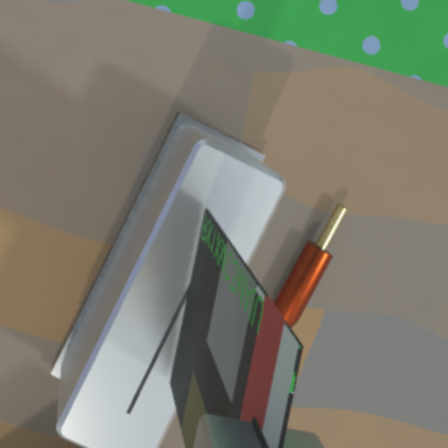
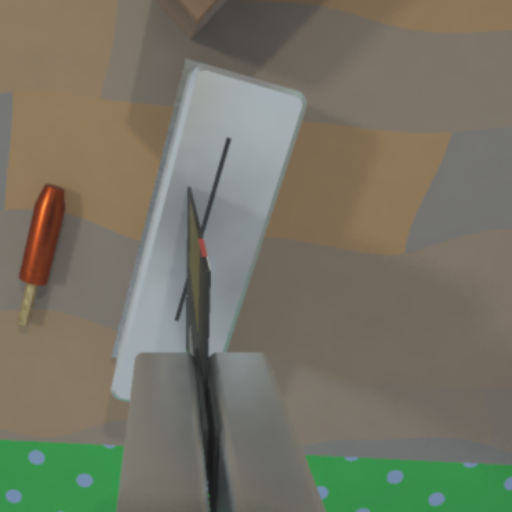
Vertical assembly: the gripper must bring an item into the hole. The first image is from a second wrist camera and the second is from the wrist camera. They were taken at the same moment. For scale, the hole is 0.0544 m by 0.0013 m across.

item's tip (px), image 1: (188, 295)
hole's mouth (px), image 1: (167, 333)
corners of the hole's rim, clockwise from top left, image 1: (203, 255), (207, 257), (131, 411), (127, 409)
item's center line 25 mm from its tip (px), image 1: (203, 333)
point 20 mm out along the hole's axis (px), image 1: (176, 367)
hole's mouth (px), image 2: (201, 234)
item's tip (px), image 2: (187, 280)
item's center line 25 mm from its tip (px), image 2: (190, 308)
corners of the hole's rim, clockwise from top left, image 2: (225, 140), (230, 142), (179, 318), (175, 317)
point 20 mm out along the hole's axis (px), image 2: (205, 251)
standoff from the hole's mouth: 1.8 mm
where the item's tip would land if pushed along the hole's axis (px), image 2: (187, 279)
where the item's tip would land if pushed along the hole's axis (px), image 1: (187, 293)
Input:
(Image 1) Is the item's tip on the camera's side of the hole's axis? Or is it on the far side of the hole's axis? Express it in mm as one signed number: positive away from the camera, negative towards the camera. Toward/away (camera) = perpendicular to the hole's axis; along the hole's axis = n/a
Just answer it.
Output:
-9.6
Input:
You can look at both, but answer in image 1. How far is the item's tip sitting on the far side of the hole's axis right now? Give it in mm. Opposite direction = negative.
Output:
-9.6
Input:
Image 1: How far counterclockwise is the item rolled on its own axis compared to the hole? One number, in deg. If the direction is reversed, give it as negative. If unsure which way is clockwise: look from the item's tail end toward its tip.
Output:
15
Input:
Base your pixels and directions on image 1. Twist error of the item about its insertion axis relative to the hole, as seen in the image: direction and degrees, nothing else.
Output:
counterclockwise 15°
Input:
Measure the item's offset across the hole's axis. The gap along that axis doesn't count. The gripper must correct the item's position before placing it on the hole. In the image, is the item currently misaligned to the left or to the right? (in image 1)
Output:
To the right
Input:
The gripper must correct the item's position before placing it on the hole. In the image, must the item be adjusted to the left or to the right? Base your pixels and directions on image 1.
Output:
To the left
